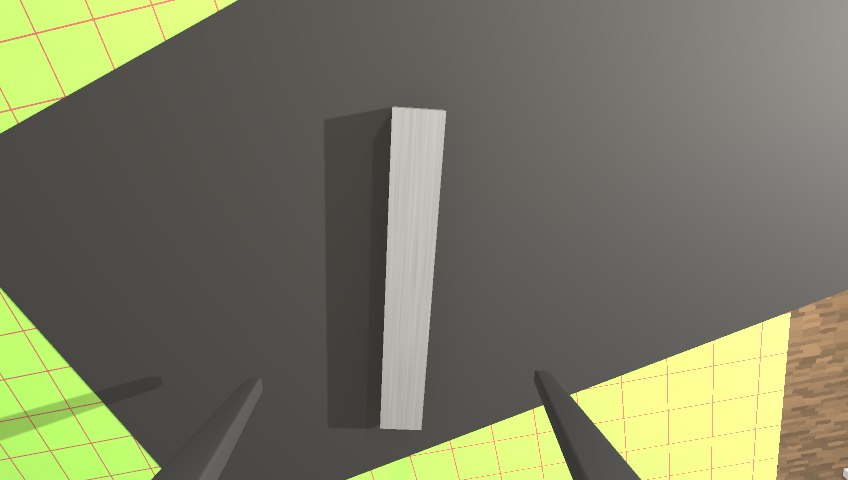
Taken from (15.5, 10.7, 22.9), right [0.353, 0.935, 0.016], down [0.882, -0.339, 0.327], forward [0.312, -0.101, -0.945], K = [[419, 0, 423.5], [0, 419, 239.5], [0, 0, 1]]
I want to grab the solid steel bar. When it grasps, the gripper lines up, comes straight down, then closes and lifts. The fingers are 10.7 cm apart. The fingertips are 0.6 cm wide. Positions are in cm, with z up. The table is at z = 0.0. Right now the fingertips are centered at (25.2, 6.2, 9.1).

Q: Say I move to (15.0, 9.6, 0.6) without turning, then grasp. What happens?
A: The fingers miss it, and close on air.

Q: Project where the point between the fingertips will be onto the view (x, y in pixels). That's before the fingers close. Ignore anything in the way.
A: (393, 92)

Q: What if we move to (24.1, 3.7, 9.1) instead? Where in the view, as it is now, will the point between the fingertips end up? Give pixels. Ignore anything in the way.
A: (329, 376)

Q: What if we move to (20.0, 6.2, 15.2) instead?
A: (298, 376)

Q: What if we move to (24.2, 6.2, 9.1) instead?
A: (389, 361)

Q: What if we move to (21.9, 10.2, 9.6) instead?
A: (469, 282)

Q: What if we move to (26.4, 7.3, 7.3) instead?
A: (435, 369)

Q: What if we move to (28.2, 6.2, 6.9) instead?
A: (424, 400)

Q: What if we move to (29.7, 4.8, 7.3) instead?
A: (408, 438)
